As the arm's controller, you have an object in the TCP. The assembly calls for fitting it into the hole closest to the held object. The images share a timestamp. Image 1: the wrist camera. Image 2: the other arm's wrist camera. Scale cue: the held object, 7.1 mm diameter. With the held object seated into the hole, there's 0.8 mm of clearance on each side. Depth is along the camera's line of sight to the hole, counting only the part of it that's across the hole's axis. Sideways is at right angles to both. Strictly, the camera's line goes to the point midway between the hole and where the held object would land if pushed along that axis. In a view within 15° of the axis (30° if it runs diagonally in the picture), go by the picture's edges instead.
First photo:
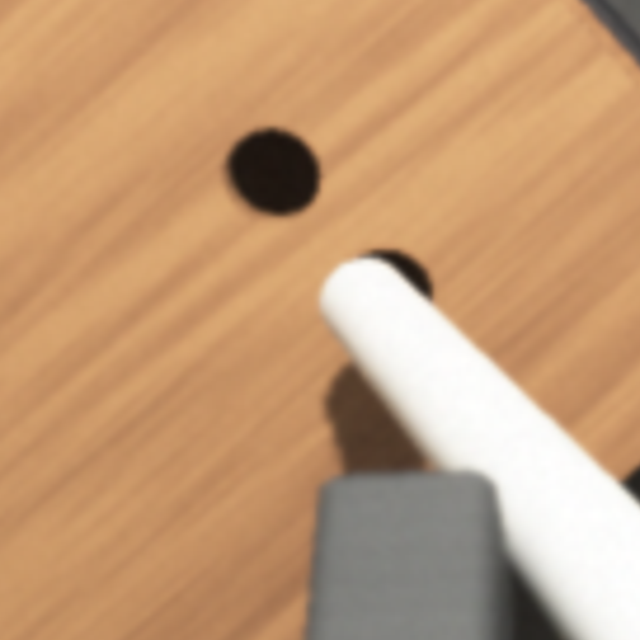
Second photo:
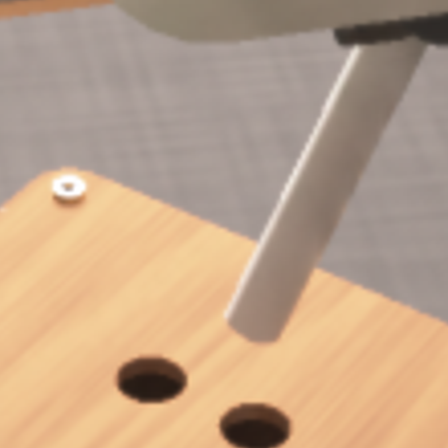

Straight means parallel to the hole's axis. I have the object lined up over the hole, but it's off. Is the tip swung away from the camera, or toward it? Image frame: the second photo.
Toward the camera.
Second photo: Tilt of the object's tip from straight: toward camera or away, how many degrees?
Toward, 7°
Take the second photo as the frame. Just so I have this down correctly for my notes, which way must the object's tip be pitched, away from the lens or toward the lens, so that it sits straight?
Away
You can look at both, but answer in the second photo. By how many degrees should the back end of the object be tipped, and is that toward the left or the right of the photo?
20°, toward the left.
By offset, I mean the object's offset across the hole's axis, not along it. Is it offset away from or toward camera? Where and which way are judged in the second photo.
Away
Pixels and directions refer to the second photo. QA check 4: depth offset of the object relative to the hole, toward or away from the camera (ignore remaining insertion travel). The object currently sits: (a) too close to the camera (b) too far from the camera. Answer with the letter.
b
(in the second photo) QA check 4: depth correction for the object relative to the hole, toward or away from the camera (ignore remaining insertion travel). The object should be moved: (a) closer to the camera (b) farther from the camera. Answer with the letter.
a
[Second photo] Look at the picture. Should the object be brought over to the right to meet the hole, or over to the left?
right
